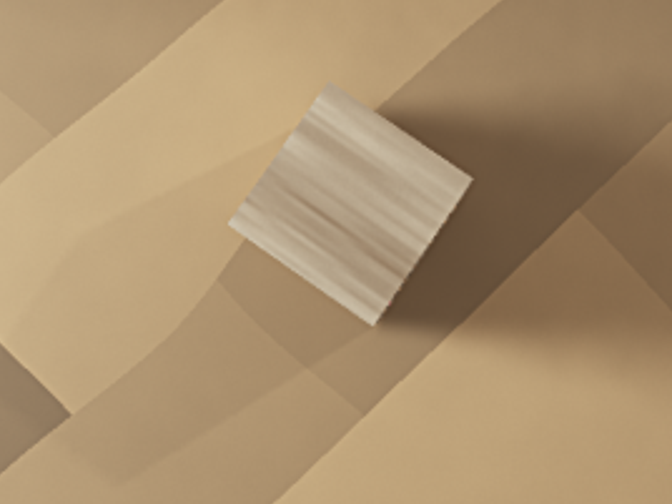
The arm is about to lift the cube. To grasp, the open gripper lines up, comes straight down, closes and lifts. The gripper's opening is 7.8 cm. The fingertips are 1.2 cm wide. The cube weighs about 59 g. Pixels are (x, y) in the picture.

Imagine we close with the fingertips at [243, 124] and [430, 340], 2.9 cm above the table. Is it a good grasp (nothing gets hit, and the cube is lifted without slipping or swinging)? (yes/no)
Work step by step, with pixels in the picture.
Way in: clear.
The fingers overlap it by 1.7 cm from their tips.
Width at the pads: 5.0 cm
Once gripped, the pads press on it about 15° from head-on.
Weight: about 59 g
Center of mass: [353, 208], 0.8 cm horizontally from the middle of where it's gripped
The pads can hold that.
Answer: yes
